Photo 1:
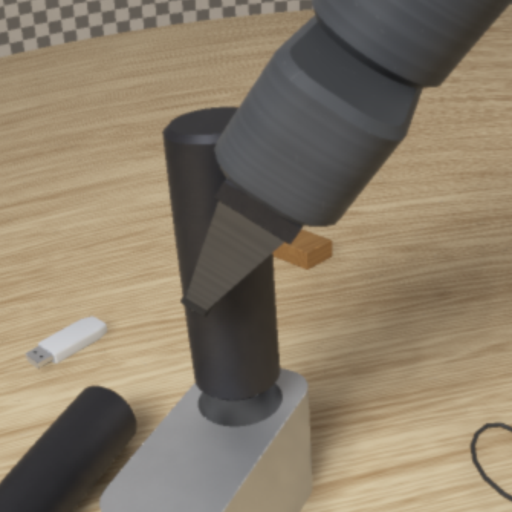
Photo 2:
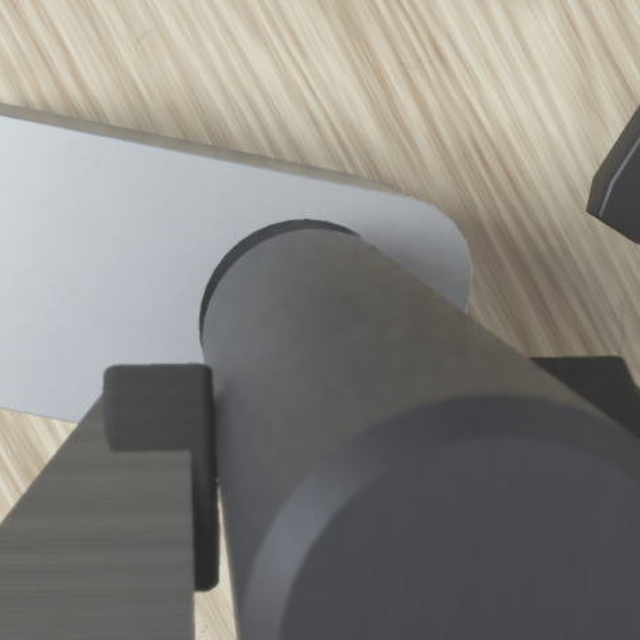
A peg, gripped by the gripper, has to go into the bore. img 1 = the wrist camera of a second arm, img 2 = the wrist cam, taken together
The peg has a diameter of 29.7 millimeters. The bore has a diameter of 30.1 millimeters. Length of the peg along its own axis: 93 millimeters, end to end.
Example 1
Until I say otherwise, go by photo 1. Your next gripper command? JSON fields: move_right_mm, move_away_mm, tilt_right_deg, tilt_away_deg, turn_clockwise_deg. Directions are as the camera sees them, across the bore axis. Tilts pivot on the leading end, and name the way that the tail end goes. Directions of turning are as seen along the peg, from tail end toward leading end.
{"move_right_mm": 0.0, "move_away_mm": 0.0, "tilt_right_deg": 0, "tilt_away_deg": 0, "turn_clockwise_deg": 0}
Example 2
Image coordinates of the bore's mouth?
[240, 399]
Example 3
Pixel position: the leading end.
[237, 378]
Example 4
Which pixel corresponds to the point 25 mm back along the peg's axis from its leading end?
[231, 316]
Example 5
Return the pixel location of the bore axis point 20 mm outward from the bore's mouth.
[235, 352]
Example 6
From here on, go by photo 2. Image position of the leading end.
[312, 337]
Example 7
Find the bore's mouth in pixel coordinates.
[304, 324]
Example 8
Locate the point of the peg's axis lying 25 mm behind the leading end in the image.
[338, 381]
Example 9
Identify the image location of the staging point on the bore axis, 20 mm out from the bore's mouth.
[322, 354]
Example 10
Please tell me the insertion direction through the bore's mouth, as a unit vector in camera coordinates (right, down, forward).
[-0.02, -0.02, 1.00]
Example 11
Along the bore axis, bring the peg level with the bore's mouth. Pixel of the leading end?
[304, 324]
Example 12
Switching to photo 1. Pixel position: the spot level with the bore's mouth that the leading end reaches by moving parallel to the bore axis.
[240, 399]
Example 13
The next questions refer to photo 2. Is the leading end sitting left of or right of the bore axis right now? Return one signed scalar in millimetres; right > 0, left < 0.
0.0
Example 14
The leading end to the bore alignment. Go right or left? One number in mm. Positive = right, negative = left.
0.0
